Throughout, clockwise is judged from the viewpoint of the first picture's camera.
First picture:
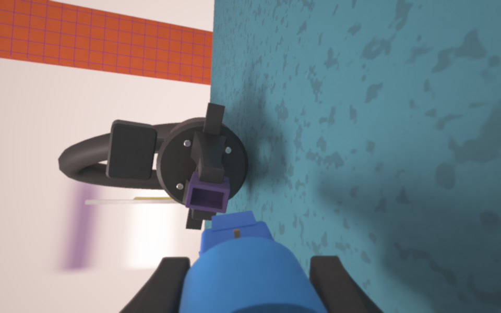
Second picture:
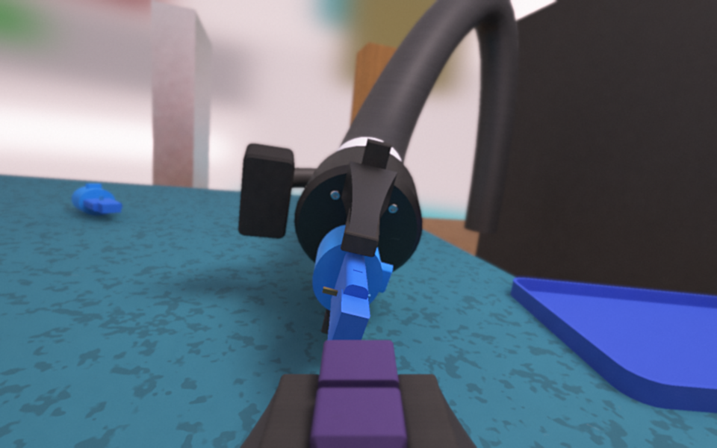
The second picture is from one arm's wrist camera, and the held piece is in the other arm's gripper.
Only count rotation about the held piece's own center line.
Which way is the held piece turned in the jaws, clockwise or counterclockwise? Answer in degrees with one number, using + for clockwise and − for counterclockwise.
-5
